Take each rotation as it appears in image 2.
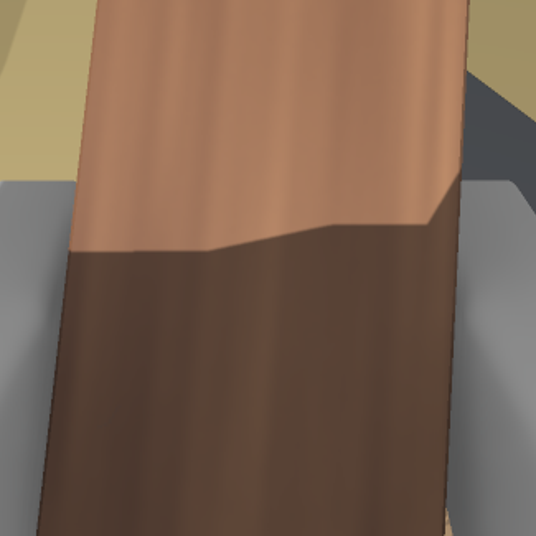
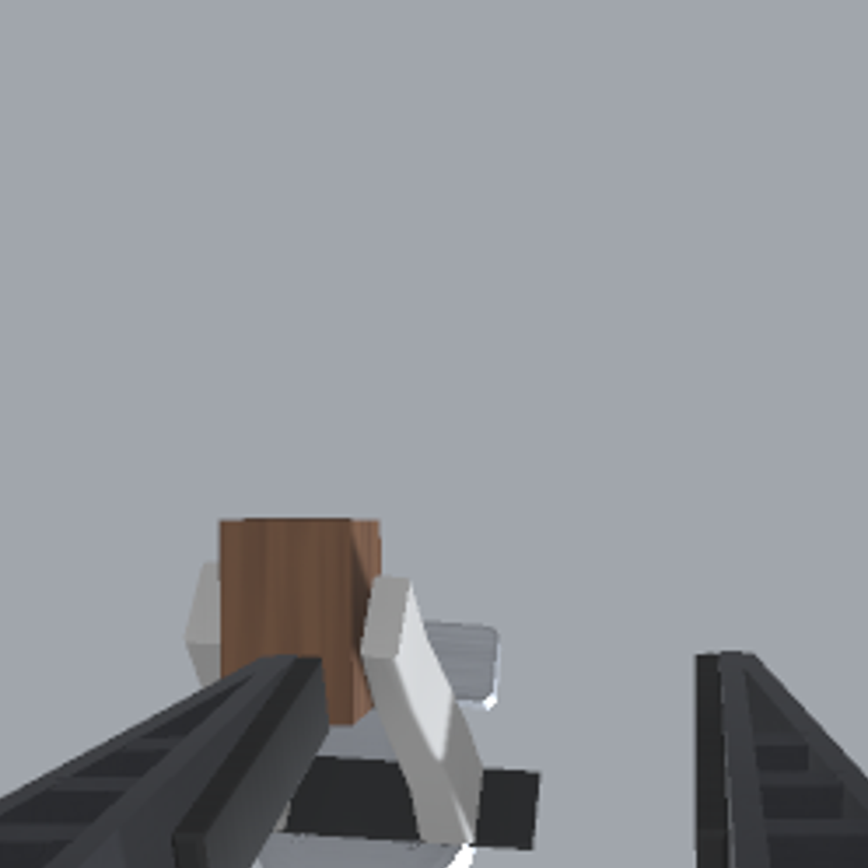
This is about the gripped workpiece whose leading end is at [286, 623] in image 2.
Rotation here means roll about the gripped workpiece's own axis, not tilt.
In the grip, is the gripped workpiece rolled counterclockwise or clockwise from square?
Counterclockwise
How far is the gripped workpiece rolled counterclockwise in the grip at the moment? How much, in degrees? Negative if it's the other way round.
4.6
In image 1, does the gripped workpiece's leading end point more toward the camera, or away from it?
Away
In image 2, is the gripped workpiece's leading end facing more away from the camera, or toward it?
Toward
